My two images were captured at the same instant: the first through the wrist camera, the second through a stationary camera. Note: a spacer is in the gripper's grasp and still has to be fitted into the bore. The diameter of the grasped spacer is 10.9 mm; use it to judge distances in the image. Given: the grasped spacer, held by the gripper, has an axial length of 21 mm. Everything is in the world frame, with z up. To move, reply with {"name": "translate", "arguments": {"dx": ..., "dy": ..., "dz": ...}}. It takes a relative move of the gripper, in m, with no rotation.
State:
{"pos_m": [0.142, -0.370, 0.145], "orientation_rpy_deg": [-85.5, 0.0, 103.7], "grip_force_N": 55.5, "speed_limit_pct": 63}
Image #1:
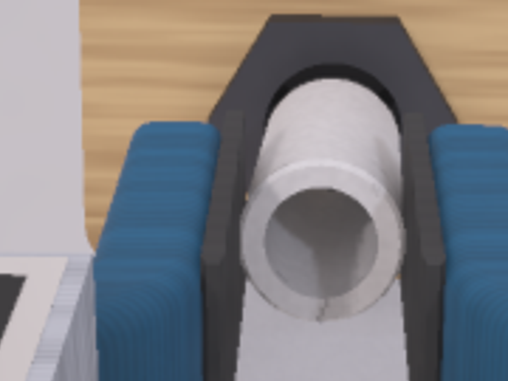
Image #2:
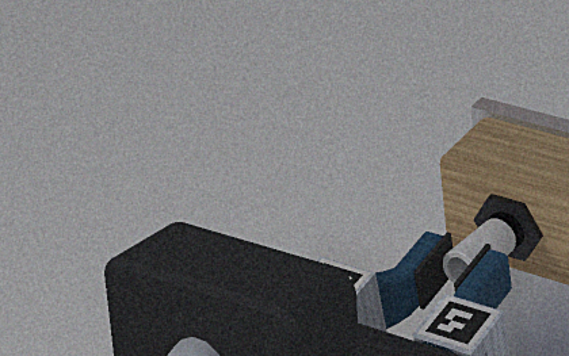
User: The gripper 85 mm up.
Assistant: {"name": "translate", "arguments": {"dx": 0.000, "dy": 0.000, "dz": 0.085}}
